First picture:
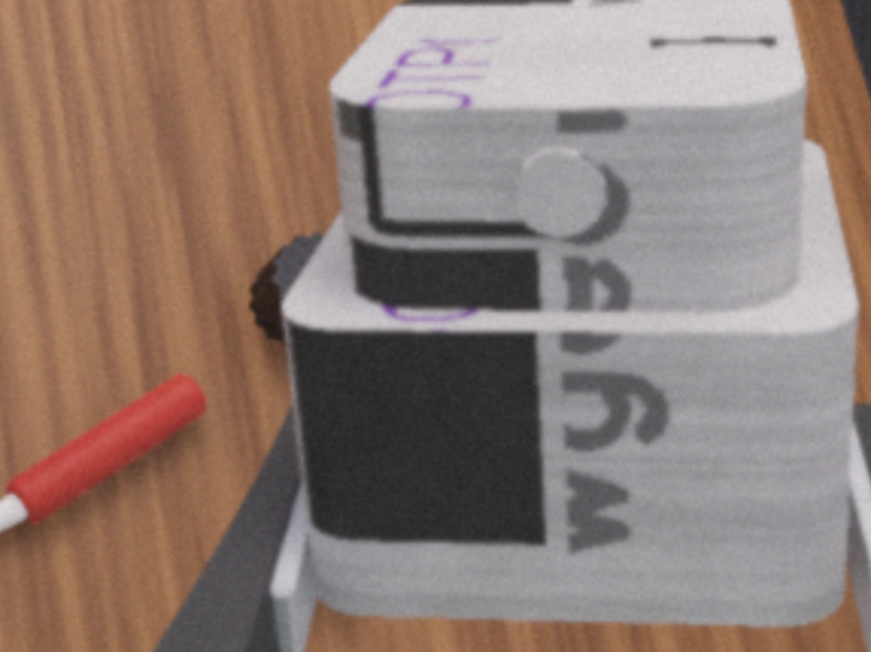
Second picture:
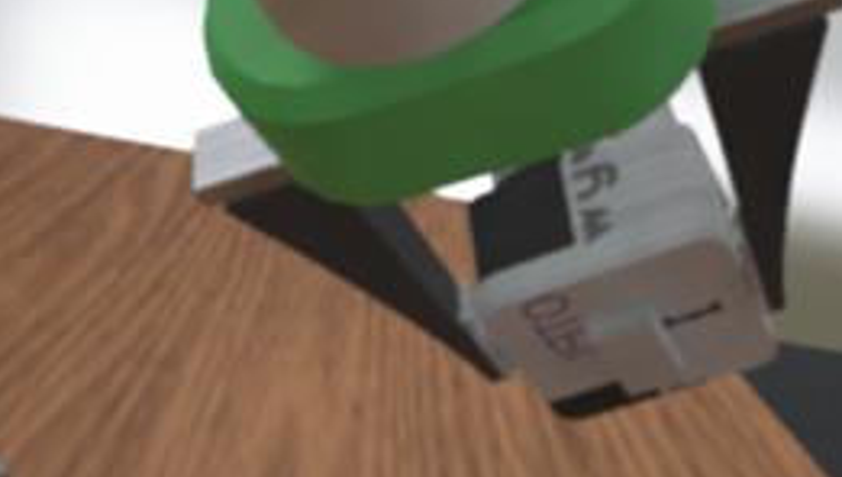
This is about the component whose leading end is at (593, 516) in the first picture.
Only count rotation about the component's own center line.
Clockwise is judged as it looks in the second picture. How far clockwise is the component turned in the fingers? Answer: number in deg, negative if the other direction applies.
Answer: -4

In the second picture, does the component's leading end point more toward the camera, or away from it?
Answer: toward
